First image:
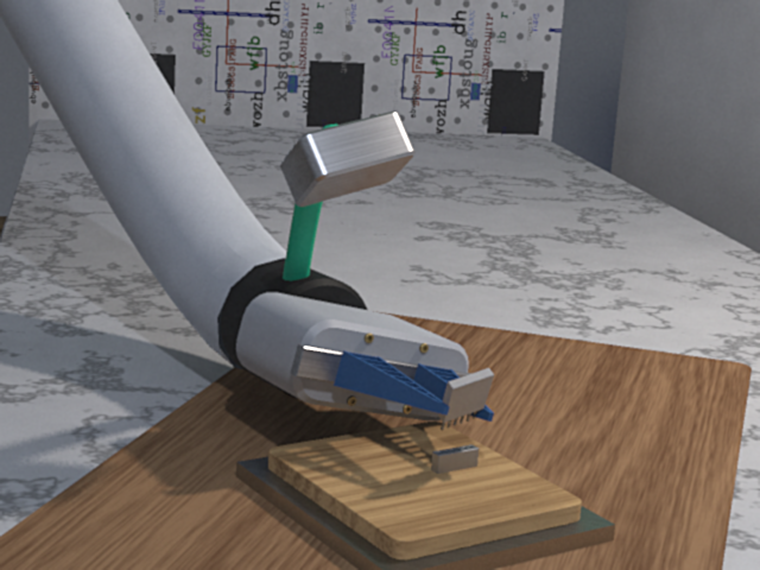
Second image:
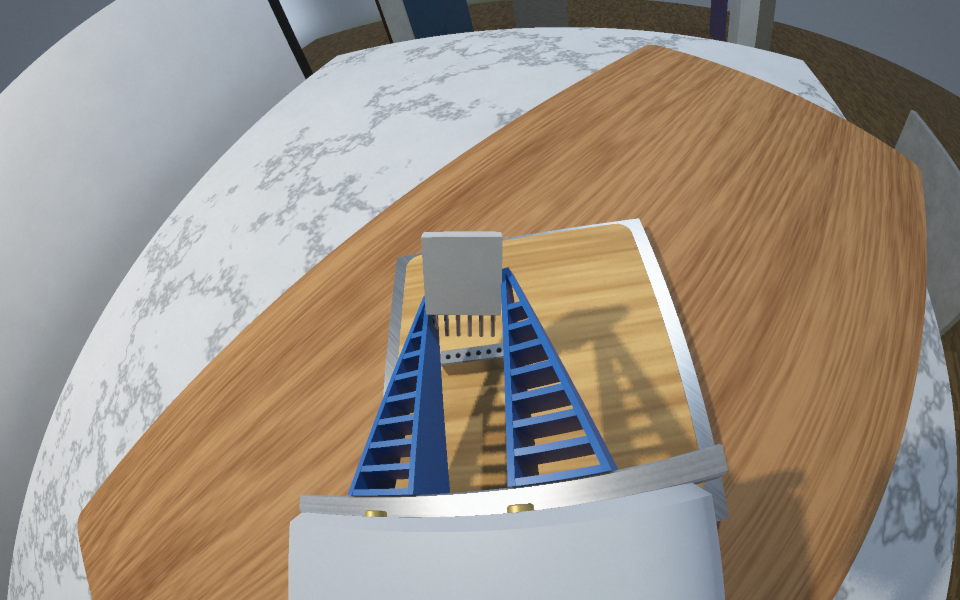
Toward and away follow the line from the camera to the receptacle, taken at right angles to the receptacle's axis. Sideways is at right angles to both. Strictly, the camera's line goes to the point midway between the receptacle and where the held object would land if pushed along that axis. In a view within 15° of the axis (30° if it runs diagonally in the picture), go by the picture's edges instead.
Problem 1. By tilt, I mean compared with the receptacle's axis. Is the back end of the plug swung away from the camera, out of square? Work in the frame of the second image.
Yes
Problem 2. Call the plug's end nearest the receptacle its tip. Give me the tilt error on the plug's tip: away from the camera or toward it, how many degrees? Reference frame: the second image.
Toward the camera, 24°
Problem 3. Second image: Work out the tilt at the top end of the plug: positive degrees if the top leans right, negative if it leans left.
+21°
